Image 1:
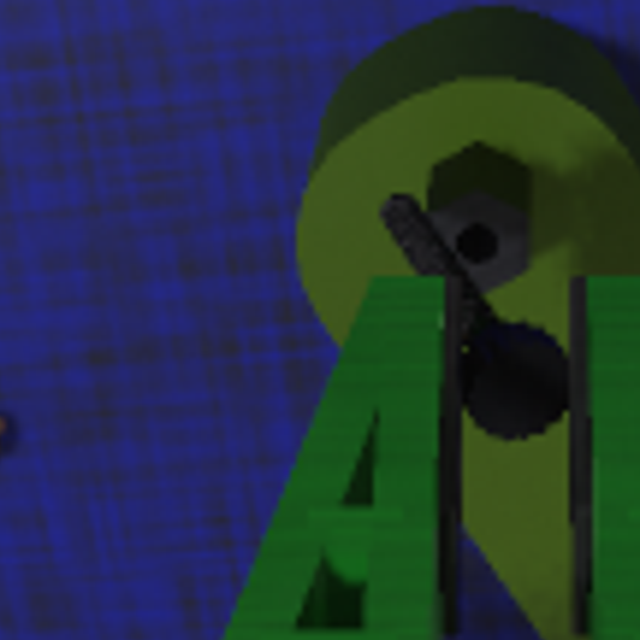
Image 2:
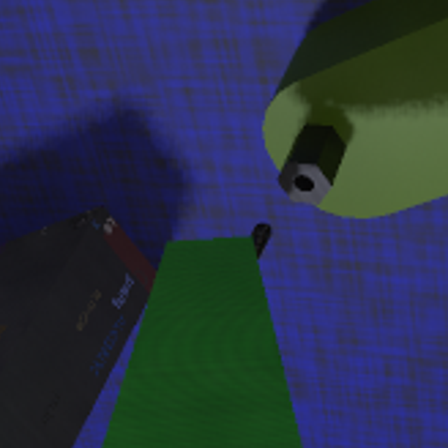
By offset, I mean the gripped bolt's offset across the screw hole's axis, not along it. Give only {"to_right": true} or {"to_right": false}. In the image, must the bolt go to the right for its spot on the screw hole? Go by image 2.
{"to_right": true}

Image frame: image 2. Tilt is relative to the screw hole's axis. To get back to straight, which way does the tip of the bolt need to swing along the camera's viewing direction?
Toward the camera

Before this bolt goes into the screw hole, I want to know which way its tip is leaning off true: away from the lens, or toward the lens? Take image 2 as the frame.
Away from the lens

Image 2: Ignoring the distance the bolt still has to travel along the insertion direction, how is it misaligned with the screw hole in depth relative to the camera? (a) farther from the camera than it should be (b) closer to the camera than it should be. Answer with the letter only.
a

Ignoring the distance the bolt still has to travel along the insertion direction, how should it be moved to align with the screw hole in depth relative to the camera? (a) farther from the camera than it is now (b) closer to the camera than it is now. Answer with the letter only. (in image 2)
b
